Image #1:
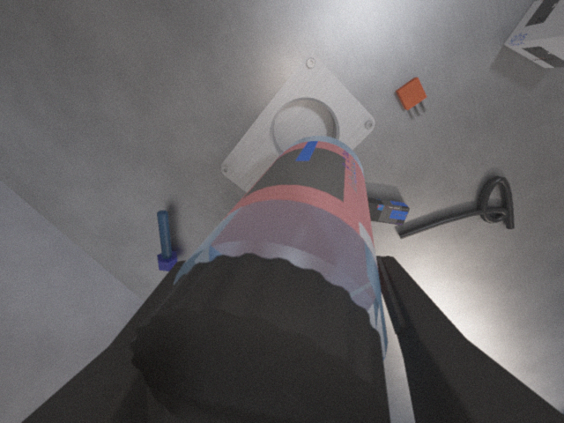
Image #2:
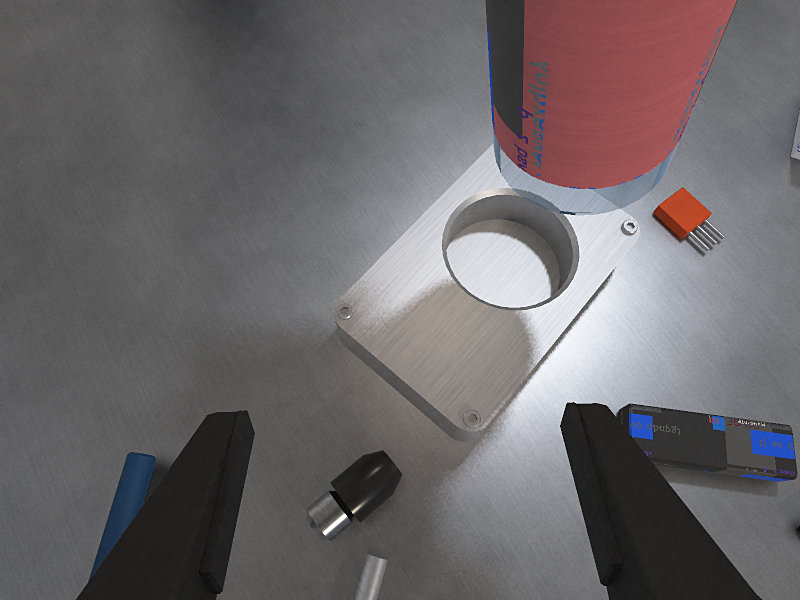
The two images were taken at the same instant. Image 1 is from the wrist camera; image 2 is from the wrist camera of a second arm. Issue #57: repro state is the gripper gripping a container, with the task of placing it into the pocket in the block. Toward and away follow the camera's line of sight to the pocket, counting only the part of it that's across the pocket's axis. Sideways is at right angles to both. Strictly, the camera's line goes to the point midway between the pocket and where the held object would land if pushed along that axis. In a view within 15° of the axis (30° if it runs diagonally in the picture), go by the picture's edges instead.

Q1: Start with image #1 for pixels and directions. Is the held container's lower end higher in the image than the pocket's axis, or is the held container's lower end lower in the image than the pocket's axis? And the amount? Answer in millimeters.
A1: lower, 7.6 mm
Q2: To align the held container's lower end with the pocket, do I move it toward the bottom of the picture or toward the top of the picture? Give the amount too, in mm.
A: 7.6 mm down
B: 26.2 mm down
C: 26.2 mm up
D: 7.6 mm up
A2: D
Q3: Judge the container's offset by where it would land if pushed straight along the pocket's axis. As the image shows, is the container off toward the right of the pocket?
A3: Yes
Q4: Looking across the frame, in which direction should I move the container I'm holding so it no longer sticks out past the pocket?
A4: To the left.
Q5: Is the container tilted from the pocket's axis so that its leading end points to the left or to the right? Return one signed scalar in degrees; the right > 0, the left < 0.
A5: 11
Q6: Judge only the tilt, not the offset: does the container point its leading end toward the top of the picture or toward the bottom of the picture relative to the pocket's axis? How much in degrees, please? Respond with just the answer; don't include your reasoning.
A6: 0°
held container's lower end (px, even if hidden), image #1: [317, 179]
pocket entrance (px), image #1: [304, 135]
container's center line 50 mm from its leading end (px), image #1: [303, 227]
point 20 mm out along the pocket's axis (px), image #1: [305, 141]
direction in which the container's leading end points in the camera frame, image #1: [0.23, -0.46, 0.86]
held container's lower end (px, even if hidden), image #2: [580, 144]
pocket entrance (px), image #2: [510, 246]
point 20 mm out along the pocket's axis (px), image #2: [520, 221]
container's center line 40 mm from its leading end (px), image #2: [599, 28]
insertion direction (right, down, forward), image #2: [-0.01, 0.38, 0.93]
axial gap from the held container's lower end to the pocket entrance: 75.2 mm
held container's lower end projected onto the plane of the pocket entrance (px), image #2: [524, 263]
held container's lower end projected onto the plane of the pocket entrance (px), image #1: [309, 145]
